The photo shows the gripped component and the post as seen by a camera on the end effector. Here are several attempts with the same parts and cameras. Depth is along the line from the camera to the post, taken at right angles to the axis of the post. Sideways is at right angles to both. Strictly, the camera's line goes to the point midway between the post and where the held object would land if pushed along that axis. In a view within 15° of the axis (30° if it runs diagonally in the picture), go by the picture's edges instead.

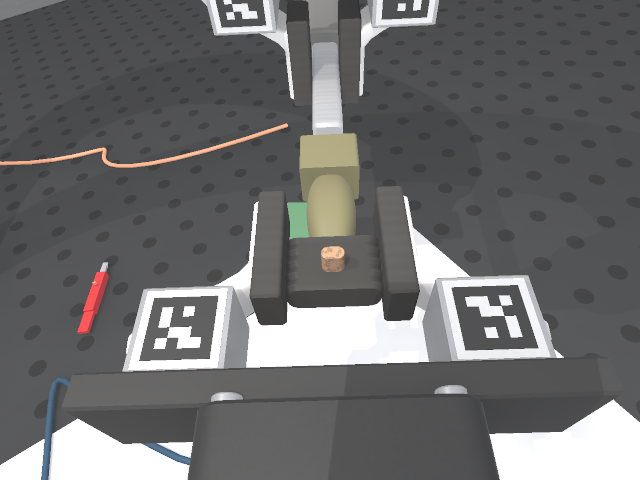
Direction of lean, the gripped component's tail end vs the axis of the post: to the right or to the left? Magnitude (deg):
0°
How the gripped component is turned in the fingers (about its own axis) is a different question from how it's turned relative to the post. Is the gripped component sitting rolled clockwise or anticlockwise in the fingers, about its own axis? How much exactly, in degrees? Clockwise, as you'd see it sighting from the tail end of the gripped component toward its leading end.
0°
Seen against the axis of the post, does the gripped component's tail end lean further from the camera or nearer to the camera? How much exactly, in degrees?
0°
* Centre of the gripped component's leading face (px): (328, 151)
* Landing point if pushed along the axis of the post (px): (328, 133)

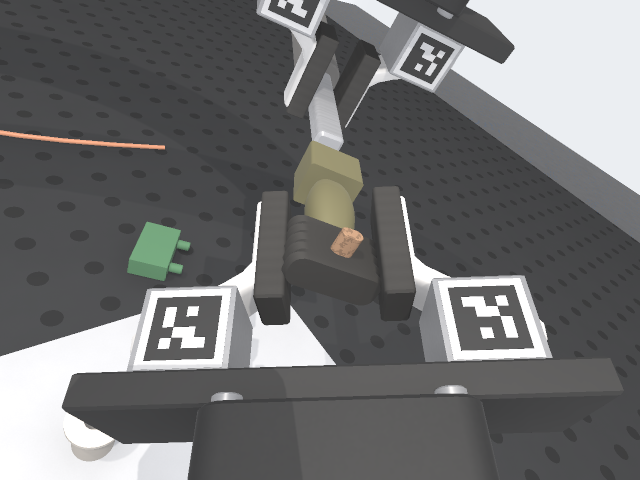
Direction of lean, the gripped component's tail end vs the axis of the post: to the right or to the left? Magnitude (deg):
2° left
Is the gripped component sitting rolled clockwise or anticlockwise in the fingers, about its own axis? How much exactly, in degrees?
28° clockwise
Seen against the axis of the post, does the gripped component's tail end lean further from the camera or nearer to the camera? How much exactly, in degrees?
7° nearer
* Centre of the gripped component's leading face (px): (326, 167)
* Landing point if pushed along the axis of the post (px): (323, 145)

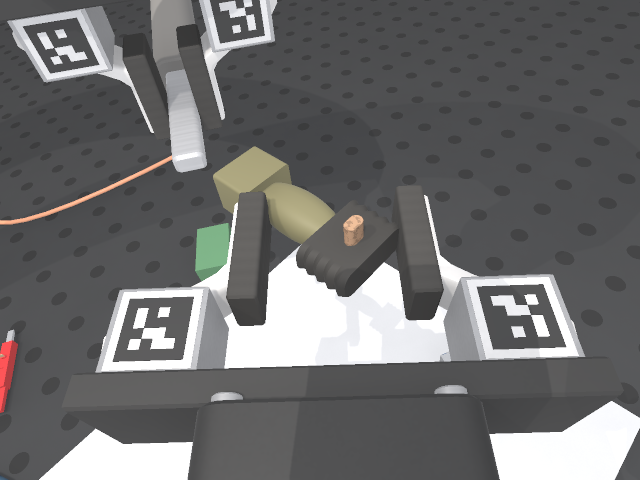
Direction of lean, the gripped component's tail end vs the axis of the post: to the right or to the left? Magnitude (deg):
32° right
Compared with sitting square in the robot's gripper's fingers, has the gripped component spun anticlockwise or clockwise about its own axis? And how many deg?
3° anticlockwise
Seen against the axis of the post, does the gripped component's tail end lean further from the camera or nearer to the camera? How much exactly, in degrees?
9° nearer
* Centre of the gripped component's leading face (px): (239, 177)
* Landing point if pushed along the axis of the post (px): (234, 156)

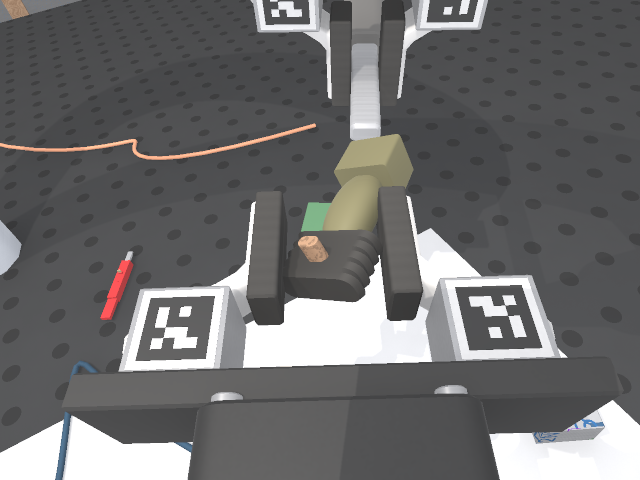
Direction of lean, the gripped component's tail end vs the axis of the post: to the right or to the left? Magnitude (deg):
19° left
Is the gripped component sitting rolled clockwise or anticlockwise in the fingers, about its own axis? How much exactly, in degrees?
25° anticlockwise
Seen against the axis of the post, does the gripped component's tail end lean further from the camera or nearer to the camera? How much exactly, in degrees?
3° nearer
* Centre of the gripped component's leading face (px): (382, 155)
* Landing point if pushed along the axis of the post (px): (381, 135)

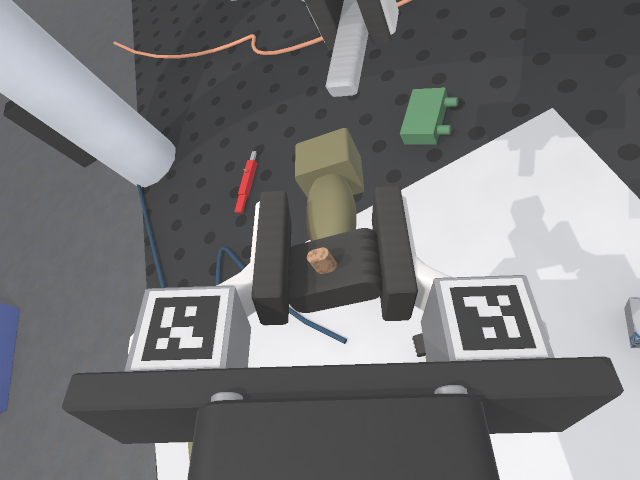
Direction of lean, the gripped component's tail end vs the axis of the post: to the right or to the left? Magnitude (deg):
9° right
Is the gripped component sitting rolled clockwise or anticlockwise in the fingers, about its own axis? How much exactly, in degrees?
20° anticlockwise
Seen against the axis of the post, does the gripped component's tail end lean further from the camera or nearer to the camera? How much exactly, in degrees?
21° nearer
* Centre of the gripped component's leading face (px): (328, 151)
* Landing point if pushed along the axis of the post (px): (340, 91)

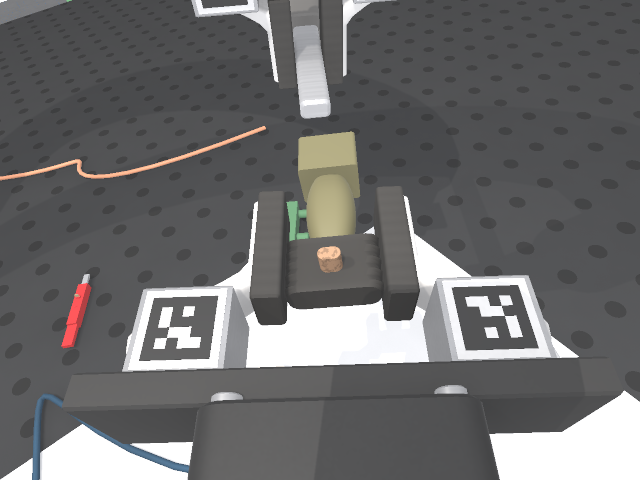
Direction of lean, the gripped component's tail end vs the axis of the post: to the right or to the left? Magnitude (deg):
4° left
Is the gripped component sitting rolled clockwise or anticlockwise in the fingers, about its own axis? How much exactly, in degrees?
5° anticlockwise
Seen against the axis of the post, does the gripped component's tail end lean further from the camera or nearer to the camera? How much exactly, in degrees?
0°
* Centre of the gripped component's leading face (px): (328, 151)
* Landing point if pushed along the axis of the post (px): (324, 122)

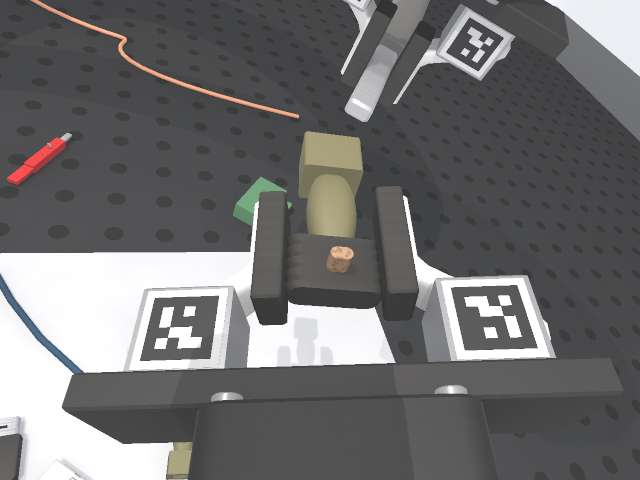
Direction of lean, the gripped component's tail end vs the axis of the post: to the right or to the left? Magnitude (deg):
20° right
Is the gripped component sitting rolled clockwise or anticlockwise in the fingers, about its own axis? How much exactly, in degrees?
12° clockwise
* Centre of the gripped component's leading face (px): (328, 151)
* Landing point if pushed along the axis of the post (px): (355, 99)

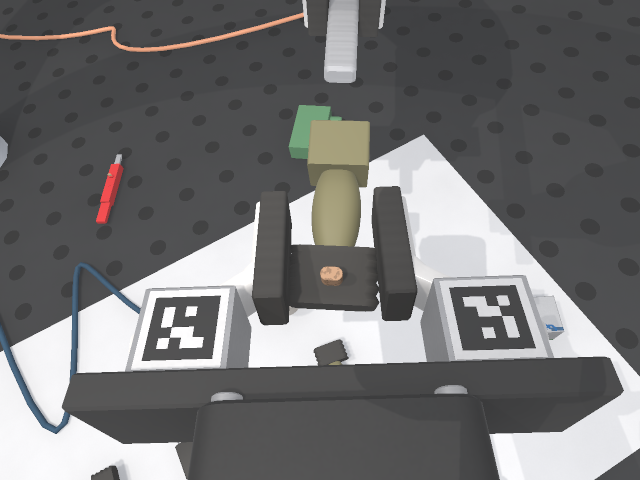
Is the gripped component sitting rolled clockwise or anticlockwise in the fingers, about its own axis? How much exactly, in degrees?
1° anticlockwise
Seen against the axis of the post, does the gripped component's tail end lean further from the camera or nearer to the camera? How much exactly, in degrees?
4° further
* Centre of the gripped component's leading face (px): (340, 133)
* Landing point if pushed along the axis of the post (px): (343, 84)
